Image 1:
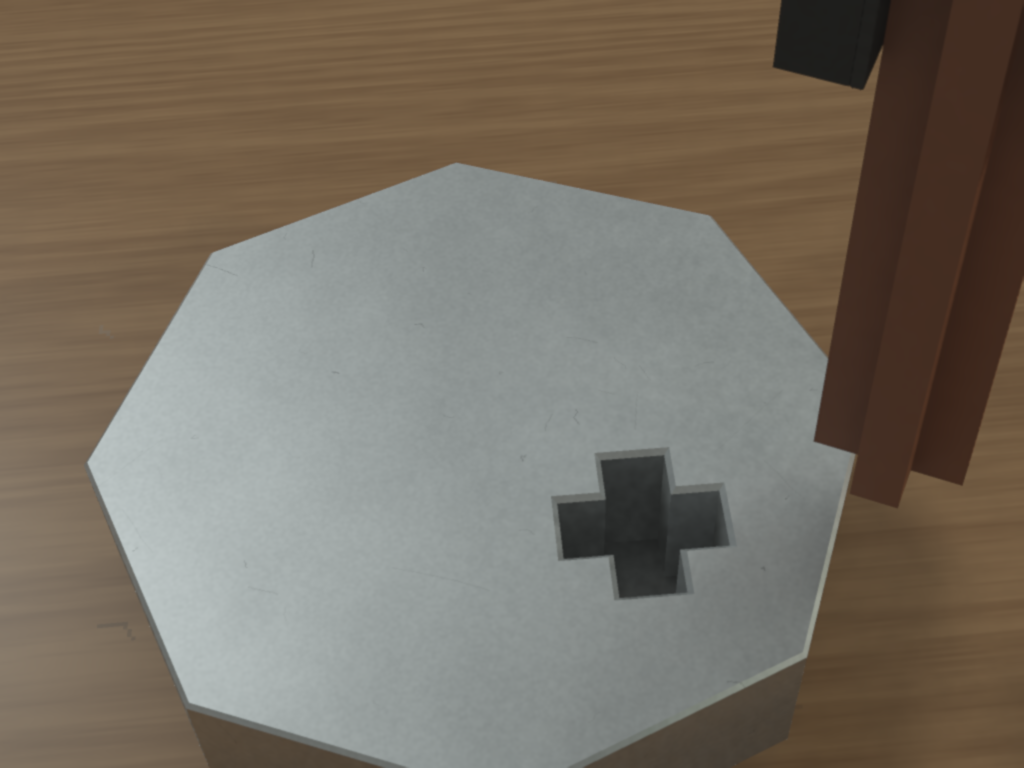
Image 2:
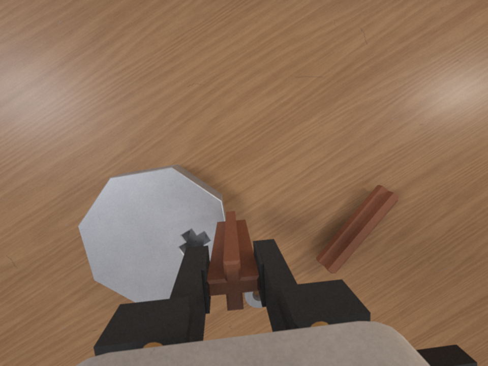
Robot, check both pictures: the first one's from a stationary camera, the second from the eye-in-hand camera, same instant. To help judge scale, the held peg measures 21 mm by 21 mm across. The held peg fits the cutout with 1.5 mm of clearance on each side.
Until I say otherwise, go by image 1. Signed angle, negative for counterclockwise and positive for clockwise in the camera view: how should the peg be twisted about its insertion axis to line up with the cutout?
-27.7°
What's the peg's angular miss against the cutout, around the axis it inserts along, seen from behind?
27.7 degrees clockwise
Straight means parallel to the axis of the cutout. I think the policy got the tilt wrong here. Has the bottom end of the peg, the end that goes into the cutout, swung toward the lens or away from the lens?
toward
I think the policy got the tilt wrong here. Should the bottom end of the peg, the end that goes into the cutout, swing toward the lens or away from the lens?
away
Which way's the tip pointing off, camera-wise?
Toward the camera.
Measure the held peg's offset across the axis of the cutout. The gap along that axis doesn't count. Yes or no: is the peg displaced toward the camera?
No
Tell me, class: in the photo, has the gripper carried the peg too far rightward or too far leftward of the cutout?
It has carried it too far rightward.
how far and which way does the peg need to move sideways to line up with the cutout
32.8 mm left
